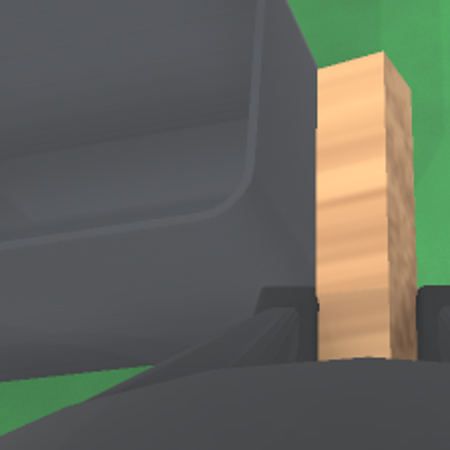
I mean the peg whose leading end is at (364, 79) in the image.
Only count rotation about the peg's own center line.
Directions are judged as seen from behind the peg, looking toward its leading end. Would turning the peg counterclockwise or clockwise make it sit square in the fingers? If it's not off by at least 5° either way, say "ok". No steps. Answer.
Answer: Clockwise
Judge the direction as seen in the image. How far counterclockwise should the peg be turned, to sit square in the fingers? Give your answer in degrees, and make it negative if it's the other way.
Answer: -23.8
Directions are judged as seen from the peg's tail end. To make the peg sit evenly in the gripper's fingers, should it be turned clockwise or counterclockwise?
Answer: Clockwise
